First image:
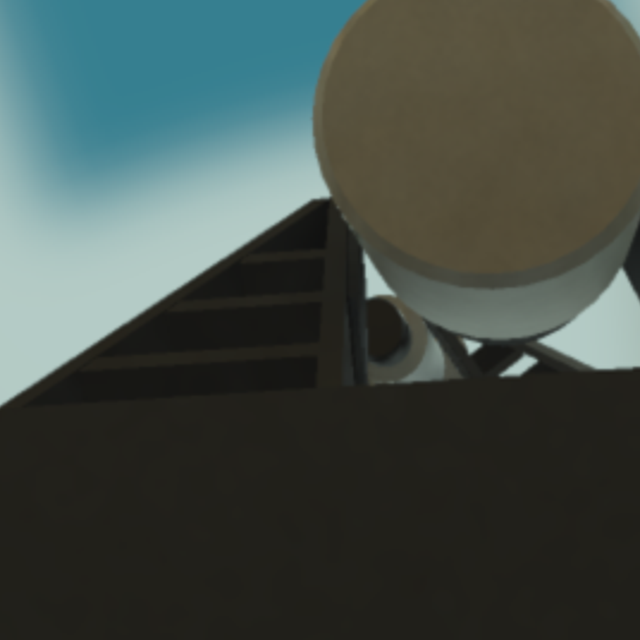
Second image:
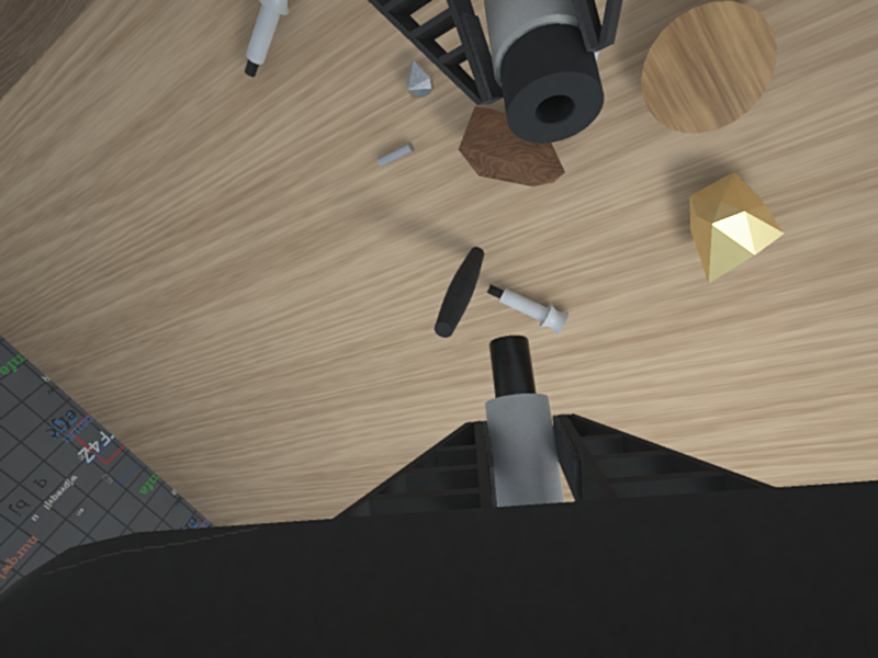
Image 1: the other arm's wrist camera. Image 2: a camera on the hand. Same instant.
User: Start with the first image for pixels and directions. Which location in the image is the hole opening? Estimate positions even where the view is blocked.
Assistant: (497, 232)

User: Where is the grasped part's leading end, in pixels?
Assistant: (374, 327)

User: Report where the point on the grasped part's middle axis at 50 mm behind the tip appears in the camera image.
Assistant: (405, 361)

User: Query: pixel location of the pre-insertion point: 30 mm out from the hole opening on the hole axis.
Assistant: (503, 284)

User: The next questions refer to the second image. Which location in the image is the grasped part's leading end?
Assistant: (508, 341)

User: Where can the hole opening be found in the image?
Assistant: (554, 110)

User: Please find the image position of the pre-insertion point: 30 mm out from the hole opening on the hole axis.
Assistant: (574, 216)

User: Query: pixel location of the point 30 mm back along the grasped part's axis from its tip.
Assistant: (526, 476)

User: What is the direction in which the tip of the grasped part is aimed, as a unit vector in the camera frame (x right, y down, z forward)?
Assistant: [-0.08, -0.94, 0.33]

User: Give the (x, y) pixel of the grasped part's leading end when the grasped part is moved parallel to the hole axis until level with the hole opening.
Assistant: (484, 147)

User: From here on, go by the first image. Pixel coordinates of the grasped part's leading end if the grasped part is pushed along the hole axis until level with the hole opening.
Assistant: (313, 251)

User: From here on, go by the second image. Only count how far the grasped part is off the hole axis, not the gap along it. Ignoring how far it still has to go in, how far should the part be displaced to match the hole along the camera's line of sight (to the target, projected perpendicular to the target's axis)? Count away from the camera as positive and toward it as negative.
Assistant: -7.5 mm

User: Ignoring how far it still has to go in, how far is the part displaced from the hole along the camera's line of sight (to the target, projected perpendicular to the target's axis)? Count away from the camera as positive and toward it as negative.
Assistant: +7.5 mm

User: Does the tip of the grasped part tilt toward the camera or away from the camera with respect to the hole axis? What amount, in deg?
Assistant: toward, 1.1 deg

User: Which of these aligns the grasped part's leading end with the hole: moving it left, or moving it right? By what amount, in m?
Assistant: right, 0.0188 m

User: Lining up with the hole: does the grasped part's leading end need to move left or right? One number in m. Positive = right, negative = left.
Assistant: 0.0188
